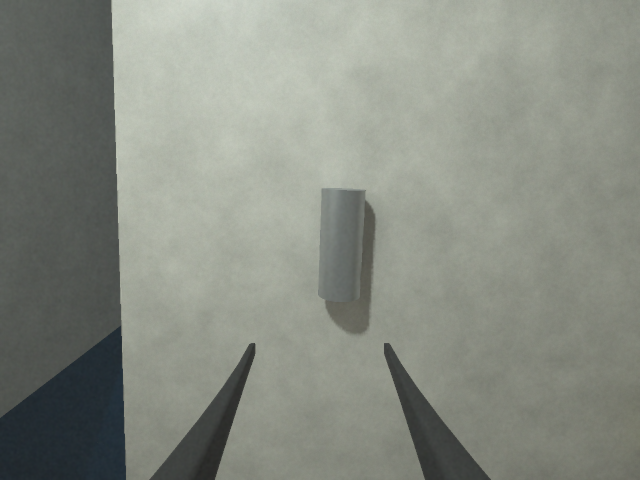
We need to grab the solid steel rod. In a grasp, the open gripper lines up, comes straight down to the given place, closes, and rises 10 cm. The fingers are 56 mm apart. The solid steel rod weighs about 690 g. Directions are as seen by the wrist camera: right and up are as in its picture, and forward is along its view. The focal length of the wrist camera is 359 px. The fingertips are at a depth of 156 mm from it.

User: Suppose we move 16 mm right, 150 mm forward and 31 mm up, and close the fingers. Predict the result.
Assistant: It's held firmly, and lifts cleanly.

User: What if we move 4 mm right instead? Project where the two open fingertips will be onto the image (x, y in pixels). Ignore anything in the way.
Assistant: [264, 348] and [393, 347]

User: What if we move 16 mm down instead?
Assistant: [255, 385] and [383, 384]

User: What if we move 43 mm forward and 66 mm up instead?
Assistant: [269, 206] and [370, 206]
